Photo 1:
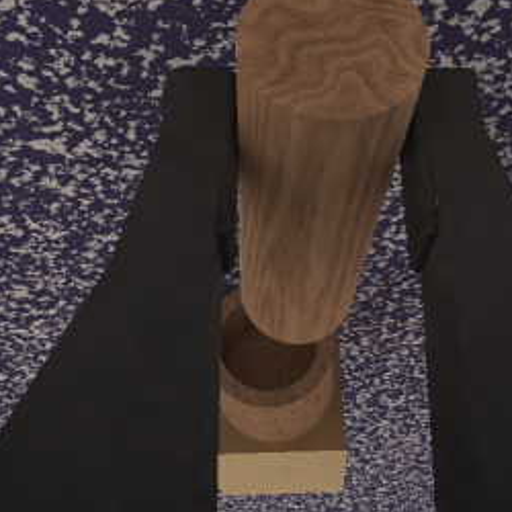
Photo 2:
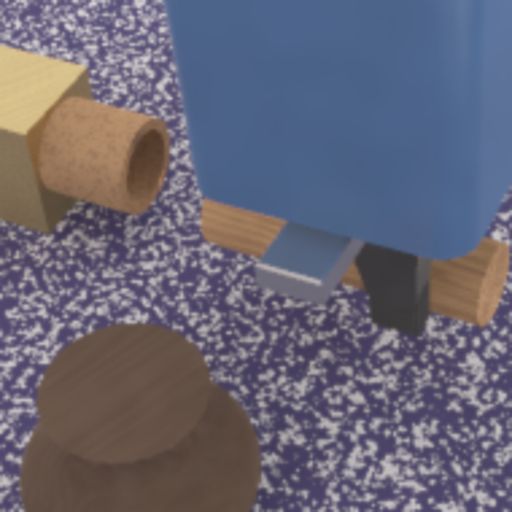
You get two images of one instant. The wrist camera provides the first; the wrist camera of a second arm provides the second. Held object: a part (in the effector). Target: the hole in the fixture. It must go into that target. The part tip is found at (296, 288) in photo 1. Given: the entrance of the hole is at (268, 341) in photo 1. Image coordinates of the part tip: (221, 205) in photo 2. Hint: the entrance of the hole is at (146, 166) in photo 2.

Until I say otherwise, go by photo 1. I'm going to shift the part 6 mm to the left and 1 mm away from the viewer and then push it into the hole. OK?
Not yet. Tilt the part's tail end 4 deg to the left and 4 deg away from the viewer, pivoting on its leading end. Then make that move, and push it straight in.
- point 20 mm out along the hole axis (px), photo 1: (262, 300)
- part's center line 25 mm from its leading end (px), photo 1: (305, 228)
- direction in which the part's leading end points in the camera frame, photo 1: [-0.03, 0.52, 0.85]
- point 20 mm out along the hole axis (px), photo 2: (214, 185)
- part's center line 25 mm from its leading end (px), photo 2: (309, 231)
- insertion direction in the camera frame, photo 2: [-0.90, -0.26, 0.35]
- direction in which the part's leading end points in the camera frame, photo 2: [-0.86, -0.25, 0.45]
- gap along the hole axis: 25 mm
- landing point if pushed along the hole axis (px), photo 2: (134, 180)
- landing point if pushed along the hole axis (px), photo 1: (299, 341)
